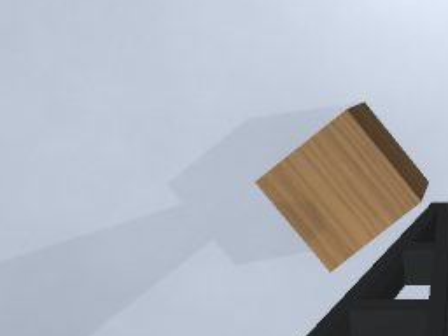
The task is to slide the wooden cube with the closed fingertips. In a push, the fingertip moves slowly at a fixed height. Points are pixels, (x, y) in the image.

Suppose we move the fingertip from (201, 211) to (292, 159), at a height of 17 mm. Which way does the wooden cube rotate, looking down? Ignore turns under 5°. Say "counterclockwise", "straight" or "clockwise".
clockwise
